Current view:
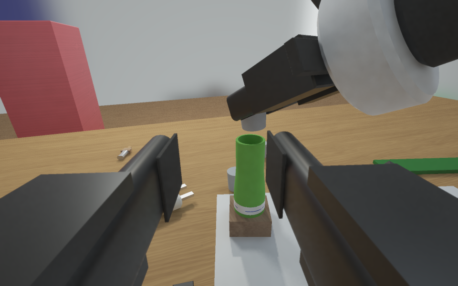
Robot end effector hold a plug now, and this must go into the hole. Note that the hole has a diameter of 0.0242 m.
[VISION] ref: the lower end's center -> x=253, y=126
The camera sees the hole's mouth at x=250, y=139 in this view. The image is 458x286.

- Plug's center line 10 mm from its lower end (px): x=253, y=116
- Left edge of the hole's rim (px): x=237, y=139
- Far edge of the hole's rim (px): x=250, y=134
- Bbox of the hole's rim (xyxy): [237, 134, 263, 144]
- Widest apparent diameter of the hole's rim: 25 px
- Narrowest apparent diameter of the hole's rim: 10 px
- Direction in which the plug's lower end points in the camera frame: [0.12, 0.88, 0.46]
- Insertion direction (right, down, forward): [0.02, 0.92, 0.40]
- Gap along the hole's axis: 14.1 mm
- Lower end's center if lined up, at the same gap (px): x=250, y=125
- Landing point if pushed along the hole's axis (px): x=253, y=140
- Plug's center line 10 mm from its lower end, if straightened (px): x=254, y=115
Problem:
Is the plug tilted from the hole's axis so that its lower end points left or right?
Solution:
Right
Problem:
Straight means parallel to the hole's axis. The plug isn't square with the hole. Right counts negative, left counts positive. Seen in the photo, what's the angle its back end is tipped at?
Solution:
5.0°
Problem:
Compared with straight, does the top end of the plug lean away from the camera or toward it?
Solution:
toward
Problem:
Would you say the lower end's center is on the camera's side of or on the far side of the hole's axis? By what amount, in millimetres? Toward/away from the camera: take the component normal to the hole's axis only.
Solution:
Can't tell exactly from this view: somewhere between 6.0 mm to the camera's side and 5.0 mm to the far side. I'd look again from closer, or from another side.
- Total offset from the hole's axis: 4.0 mm
